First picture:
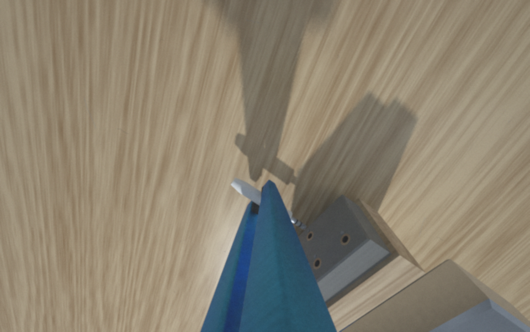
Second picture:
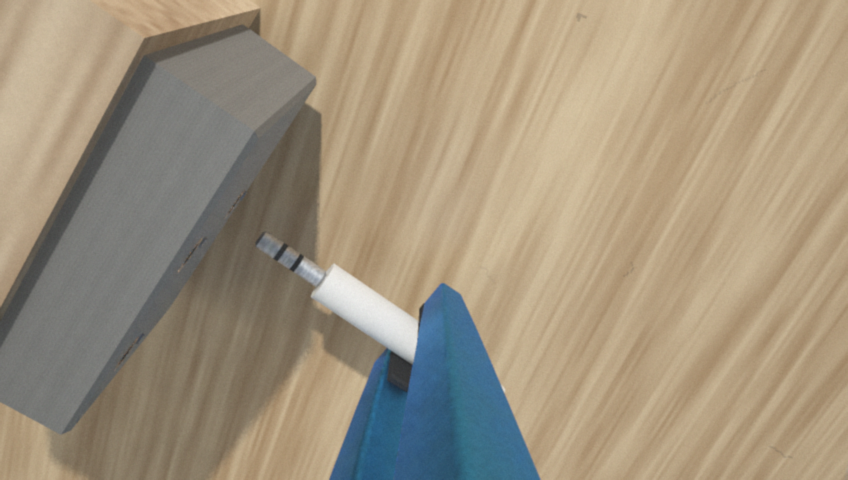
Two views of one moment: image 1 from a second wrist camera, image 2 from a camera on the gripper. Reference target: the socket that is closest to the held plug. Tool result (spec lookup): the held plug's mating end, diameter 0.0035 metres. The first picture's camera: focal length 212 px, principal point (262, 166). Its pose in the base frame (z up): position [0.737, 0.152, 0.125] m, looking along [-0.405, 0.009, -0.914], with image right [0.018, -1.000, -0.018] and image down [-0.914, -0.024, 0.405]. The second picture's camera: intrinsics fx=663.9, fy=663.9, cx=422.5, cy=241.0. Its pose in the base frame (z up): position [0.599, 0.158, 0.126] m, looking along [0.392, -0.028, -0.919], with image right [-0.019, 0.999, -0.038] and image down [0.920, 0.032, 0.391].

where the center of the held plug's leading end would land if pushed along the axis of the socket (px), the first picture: (313, 232)
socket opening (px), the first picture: (310, 236)
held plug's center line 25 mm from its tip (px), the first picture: (274, 207)
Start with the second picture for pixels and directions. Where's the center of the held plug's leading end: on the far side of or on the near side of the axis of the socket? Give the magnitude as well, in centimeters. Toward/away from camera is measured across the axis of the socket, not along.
0.17 cm to the far side
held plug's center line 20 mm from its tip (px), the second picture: (349, 298)
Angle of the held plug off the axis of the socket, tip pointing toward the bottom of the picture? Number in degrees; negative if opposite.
-1
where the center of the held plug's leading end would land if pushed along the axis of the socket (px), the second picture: (226, 216)
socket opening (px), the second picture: (234, 204)
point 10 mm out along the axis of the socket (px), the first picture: (298, 228)
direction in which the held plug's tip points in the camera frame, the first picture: [0.80, 0.55, 0.24]
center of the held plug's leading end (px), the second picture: (258, 237)
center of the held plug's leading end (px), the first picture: (305, 227)
